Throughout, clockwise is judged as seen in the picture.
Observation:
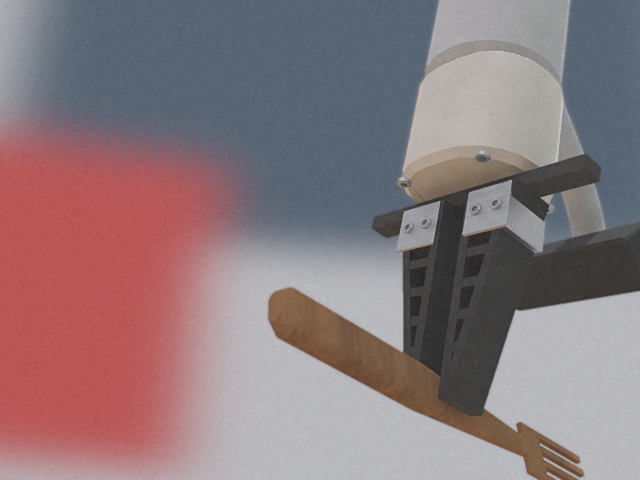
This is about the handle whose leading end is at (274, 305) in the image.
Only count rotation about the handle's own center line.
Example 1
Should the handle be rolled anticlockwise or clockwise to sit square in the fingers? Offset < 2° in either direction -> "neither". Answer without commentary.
Clockwise
